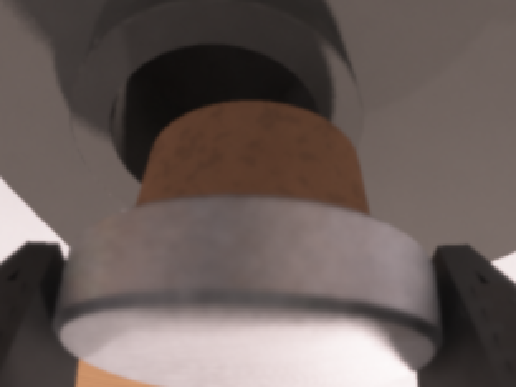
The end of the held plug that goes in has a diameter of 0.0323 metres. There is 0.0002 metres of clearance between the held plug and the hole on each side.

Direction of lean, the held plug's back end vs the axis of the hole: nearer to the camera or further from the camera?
Further

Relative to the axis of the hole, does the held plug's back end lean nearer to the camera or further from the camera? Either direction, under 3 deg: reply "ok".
Further

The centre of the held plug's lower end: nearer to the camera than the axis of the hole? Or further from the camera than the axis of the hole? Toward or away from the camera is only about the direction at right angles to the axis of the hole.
Further

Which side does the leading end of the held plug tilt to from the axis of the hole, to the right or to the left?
Right

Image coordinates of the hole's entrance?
[214, 138]

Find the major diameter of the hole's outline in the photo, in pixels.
212 px

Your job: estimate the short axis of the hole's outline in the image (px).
165 px

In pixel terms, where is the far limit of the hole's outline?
[215, 210]

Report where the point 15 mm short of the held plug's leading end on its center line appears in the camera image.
[250, 268]

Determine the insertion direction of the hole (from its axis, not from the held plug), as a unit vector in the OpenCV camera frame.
[0.00, -0.64, 0.77]

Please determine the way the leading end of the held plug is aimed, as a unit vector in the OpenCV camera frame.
[0.04, -0.78, 0.62]

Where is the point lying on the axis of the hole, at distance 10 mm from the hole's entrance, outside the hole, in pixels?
[211, 184]

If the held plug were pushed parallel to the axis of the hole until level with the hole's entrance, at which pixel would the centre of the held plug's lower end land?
[253, 144]

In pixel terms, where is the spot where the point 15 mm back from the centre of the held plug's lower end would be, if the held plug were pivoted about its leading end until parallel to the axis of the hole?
[255, 256]
